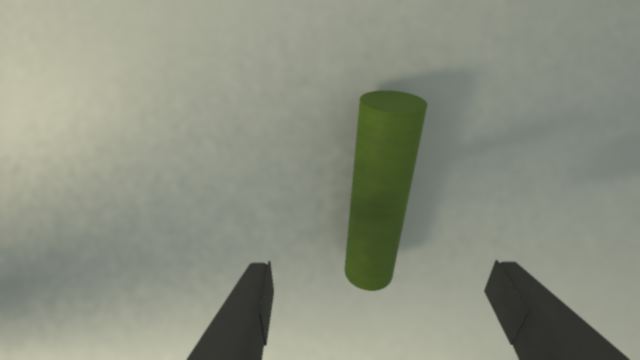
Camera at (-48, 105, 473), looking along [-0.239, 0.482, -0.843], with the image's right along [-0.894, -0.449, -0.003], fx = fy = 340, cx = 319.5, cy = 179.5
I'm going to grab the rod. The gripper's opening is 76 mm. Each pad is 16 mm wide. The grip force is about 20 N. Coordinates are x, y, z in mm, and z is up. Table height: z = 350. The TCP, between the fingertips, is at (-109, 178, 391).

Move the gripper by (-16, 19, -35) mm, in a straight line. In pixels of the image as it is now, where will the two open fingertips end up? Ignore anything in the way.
(297, 254) and (457, 253)

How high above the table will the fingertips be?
6 mm

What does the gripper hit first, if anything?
Nothing
